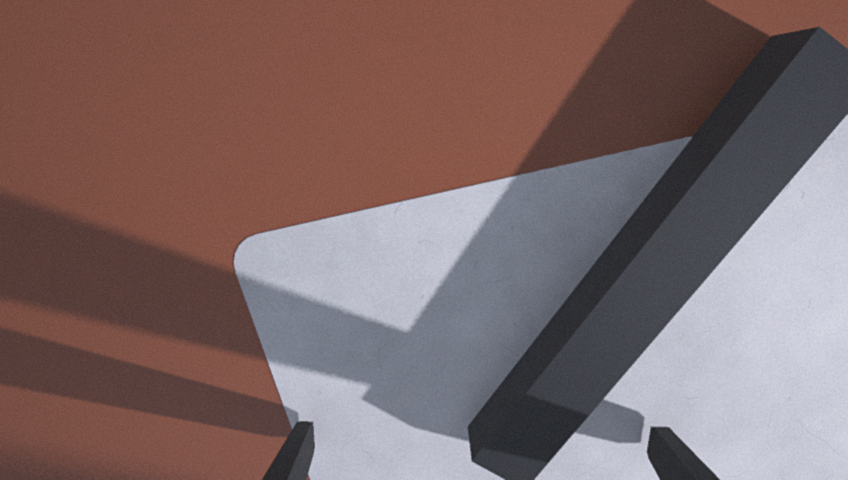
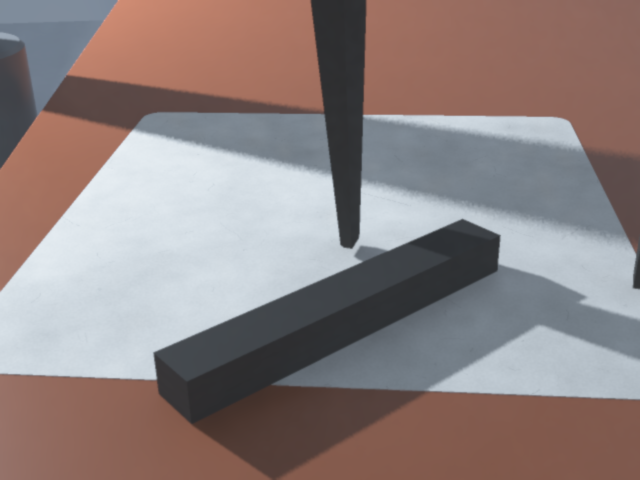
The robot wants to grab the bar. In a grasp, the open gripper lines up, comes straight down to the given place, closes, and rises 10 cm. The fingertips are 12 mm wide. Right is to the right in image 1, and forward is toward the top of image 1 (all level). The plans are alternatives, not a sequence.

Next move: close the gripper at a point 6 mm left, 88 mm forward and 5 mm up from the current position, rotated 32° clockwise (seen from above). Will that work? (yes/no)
no

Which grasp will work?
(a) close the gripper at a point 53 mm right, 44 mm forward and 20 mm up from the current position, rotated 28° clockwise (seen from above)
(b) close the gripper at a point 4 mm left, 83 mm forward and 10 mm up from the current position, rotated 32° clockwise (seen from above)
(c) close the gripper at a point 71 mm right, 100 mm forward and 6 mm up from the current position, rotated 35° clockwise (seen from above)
(c)

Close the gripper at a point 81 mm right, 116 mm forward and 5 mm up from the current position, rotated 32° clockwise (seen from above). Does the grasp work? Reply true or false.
true

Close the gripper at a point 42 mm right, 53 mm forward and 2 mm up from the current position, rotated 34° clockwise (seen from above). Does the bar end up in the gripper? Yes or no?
Yes

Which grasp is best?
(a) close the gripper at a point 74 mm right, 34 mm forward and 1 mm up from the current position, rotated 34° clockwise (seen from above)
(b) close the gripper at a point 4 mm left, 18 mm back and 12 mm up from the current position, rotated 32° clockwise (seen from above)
(a)

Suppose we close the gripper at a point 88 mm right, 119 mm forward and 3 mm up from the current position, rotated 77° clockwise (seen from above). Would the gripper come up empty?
Yes.

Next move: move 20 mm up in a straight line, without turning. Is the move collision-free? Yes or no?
Yes
